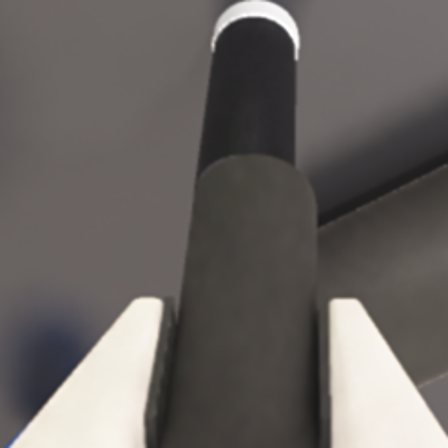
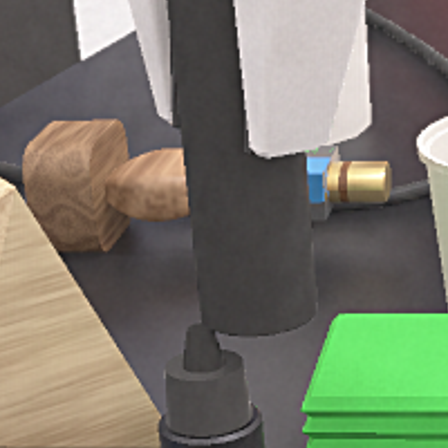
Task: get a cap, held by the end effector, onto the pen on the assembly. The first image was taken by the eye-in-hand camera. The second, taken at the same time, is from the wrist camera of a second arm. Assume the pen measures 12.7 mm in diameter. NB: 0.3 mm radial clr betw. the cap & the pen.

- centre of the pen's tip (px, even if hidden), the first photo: x=239, y=256
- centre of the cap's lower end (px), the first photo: x=254, y=205
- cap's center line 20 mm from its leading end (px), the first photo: x=249, y=295
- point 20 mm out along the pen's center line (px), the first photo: x=232, y=349
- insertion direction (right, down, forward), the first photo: [-0.02, -0.48, 0.88]
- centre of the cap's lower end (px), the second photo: x=259, y=314
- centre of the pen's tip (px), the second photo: x=200, y=328
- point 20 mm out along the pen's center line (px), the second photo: x=185, y=195
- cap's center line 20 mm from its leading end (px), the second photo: x=247, y=182
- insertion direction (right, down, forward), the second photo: [0.08, 0.90, 0.44]
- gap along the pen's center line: 0.2 mm
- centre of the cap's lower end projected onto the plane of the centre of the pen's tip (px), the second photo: x=259, y=315
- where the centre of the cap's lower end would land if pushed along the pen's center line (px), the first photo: x=254, y=204
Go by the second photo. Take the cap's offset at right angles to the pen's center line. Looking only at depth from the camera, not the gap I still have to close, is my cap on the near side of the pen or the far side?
It's on the far side.
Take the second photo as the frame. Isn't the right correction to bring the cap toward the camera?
Yes
